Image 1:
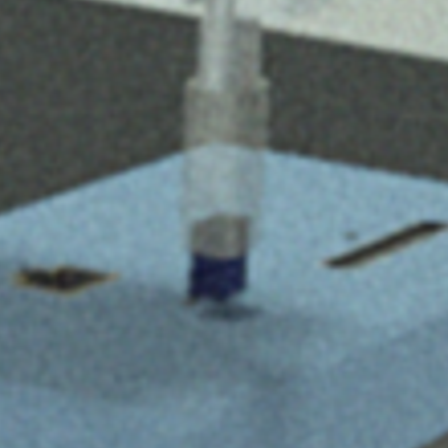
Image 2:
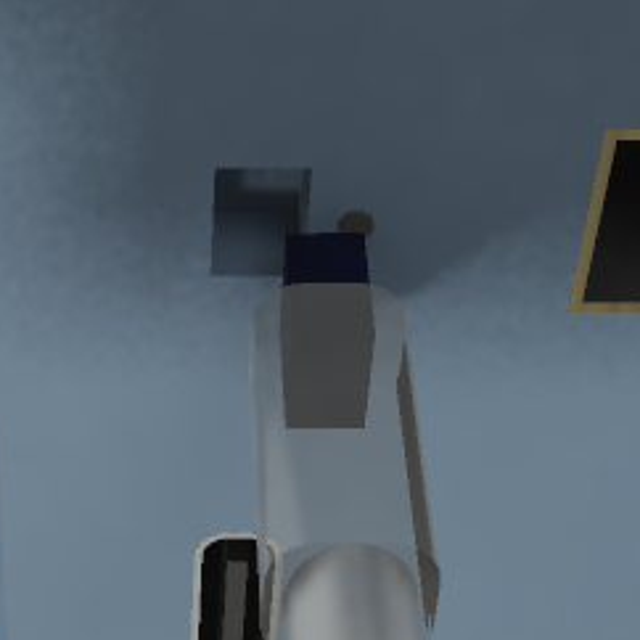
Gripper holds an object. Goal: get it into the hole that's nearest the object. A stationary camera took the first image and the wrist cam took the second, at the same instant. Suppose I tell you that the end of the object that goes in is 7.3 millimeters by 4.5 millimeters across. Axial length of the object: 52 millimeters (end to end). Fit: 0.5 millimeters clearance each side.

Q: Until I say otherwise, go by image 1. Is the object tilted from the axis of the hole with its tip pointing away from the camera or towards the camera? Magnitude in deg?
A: 1° away

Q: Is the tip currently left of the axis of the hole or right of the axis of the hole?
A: left

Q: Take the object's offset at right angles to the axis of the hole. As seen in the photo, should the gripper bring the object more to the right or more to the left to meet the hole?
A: It should bring it more to the right.

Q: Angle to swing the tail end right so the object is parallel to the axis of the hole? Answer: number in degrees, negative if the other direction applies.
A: 1

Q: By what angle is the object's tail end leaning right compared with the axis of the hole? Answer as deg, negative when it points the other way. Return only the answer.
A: -1

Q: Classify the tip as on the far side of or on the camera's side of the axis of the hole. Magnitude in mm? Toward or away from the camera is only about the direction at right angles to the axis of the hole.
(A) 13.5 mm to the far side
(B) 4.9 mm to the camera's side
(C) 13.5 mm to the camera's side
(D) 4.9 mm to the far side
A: D

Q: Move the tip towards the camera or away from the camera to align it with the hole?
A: towards

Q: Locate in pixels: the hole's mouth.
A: [230, 312]

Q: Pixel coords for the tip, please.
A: [217, 294]

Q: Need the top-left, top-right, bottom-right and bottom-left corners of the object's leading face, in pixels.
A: [186, 297], [215, 284], [247, 290], [219, 303]

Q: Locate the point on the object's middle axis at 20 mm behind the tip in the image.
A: [225, 133]

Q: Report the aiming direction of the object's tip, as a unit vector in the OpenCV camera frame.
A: [-0.06, 0.99, 0.11]

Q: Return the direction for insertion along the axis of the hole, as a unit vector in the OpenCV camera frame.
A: [-0.08, 0.99, 0.10]

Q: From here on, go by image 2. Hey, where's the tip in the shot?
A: [320, 278]

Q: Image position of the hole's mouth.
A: [259, 223]

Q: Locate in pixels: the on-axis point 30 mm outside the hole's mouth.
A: [273, 612]

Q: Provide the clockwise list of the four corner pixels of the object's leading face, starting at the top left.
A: [285, 231], [363, 230], [353, 325], [278, 325]

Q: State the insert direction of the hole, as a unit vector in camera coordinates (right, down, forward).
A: [0.12, -0.71, 0.69]

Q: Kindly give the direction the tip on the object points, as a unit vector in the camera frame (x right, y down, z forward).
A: [0.11, -0.70, 0.71]

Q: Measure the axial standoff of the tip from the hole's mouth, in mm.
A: 0.9

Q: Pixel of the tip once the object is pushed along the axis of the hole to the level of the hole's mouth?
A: [319, 269]

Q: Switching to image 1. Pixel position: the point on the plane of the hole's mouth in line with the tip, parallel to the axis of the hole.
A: [216, 301]

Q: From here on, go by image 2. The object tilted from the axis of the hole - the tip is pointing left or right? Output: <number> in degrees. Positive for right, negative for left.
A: -1

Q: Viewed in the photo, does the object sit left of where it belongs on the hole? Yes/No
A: No

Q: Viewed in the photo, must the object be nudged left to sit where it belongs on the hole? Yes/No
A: Yes
